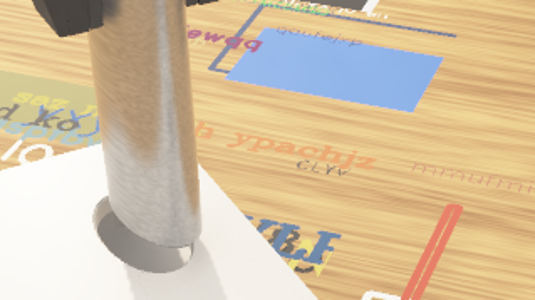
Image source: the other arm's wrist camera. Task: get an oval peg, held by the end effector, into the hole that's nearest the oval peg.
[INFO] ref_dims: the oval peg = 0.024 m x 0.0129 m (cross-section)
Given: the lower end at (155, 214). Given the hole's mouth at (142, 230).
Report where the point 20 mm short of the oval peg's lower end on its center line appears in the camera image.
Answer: (144, 110)
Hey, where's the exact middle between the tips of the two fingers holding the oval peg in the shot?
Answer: (132, 5)
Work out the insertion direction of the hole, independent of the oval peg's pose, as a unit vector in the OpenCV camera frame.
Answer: [-0.01, 0.72, 0.70]
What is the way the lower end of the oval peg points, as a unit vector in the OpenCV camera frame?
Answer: [0.00, 0.71, 0.70]
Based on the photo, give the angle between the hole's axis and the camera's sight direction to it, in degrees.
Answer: 55.4°
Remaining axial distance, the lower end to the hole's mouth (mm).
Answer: 2 mm
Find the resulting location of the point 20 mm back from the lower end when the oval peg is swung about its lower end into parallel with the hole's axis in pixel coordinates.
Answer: (145, 109)
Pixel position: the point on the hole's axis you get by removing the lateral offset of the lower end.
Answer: (141, 218)
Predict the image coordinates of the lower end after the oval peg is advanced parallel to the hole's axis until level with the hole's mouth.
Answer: (156, 226)
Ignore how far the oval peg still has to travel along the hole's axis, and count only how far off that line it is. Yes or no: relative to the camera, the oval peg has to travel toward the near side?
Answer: Yes
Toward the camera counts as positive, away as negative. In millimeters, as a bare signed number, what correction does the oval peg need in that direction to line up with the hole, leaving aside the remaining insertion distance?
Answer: 1
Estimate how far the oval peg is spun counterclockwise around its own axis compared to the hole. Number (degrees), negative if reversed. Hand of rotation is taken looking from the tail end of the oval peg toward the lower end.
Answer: 3.3
